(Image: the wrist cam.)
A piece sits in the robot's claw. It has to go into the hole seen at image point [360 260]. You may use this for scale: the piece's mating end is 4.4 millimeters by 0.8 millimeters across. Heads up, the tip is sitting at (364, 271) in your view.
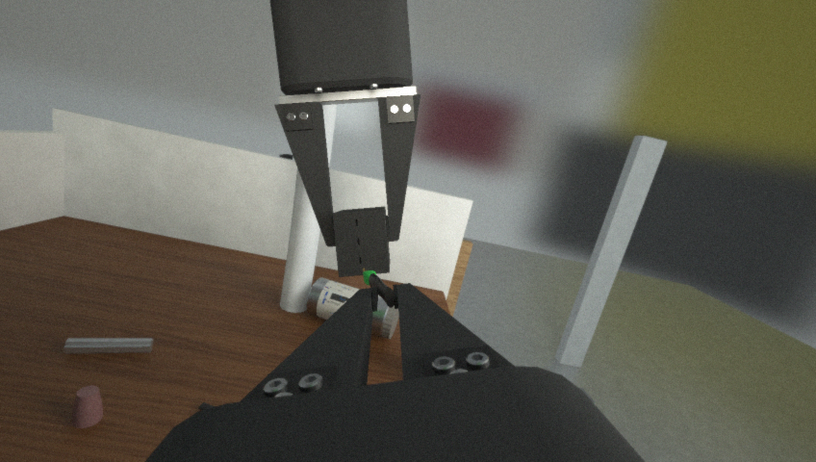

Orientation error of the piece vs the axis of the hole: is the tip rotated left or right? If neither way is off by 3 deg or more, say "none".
left
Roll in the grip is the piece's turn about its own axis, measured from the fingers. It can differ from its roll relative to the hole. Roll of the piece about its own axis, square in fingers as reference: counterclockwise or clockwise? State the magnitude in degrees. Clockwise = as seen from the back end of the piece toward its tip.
Hard to tell from this view: probably between 5.0 deg clockwise and 30.0 deg counterclockwise. A closer look or another angle would help.
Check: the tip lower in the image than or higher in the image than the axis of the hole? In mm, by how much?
lower, 2 mm
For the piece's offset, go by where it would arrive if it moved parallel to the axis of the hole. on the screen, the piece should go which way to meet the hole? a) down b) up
b
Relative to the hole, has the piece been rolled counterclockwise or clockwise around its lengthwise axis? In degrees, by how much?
Unclear from this view: probably between 3.0 deg clockwise and 32.0 deg counterclockwise. A closer look or another angle would help.
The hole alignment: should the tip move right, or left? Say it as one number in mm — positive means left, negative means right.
4
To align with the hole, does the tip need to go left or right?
left
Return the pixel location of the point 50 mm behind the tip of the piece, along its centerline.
(383, 291)
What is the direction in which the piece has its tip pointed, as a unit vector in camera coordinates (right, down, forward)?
[-0.29, -0.07, 0.95]
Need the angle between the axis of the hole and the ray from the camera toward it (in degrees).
11.4 deg
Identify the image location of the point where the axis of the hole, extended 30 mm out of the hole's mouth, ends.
(355, 270)
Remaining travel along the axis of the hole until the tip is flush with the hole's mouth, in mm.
Unclear when looking along the axis: about 6 to 31 mm. A side view would help.
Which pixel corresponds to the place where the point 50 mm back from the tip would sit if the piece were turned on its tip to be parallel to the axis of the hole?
(355, 295)
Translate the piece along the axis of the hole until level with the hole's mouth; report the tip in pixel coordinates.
(366, 263)
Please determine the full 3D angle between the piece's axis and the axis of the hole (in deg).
14.3 deg
